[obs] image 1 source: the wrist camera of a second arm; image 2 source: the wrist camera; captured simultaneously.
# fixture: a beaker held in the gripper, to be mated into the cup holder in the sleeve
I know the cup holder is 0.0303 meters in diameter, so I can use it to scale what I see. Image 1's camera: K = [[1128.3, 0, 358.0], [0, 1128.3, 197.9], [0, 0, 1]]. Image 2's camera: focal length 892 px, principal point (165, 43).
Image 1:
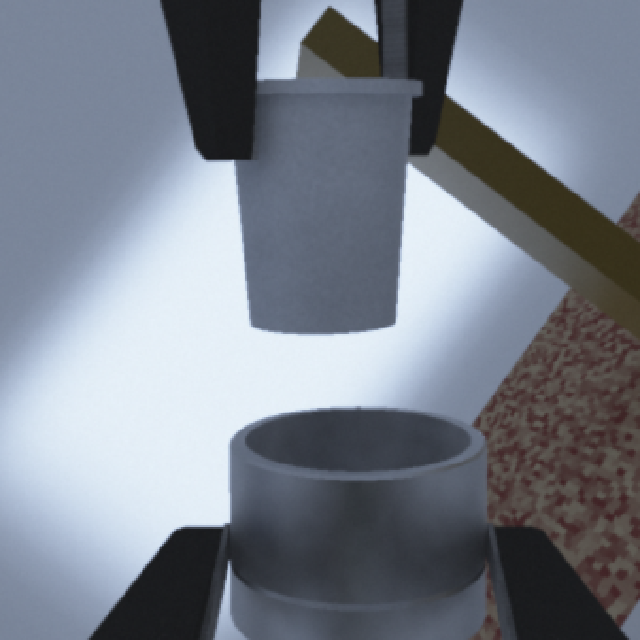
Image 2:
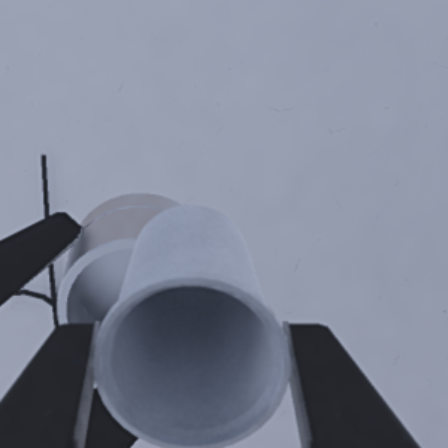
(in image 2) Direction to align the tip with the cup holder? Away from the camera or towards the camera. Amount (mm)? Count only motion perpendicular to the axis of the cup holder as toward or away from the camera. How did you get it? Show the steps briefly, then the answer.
Image 2: tip at (190, 257), cup holder at (136, 312)
Image 1: tip at (323, 322), cup holder at (358, 437)
Let g be the gap along the axis, d the offset away from image 2's camera, and s the offset to the right in image 2
s ≈ 10.5 mm
In image 2 it looks -11.2 mm out along the axis: 0.52 g + 0.85 d - 0.04 s = -11.2
In image 1 it looks 17.2 mm out along the axis: 0.96 g - 0.2 d + 0.18 s = 17.2
Solving: g = 11.8 mm, d = -19.9 mm
=> away, 19.9 mm
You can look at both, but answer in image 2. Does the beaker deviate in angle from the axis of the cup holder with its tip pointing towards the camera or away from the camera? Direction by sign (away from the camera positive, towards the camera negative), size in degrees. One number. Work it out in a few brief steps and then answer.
Tip at (190, 257)
30 mm back along its center line: (191, 344)
If it were straight, that would be at (191, 347)
The difference has a component of 2.9 px towards the camera
At about 5.41 px/mm, that's 2.9 / 5.41 = 0.5 mm
Its tail end leans asin(0.5 / 30) = 1° that way, so its tip points away from the camera
=> 1
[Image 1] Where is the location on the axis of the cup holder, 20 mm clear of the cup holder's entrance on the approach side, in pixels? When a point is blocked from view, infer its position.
(358, 289)
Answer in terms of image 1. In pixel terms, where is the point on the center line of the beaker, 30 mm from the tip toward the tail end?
(320, 125)
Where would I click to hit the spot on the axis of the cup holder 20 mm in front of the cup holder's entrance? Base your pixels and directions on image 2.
(130, 368)
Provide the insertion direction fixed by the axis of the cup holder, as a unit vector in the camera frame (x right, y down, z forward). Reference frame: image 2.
[0.02, -0.25, 0.97]
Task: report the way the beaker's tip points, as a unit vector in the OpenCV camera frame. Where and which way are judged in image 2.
[0.02, -0.24, 0.97]
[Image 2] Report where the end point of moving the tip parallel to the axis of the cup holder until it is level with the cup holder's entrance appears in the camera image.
(190, 230)
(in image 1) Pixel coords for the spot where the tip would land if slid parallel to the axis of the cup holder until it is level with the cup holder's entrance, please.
(323, 398)
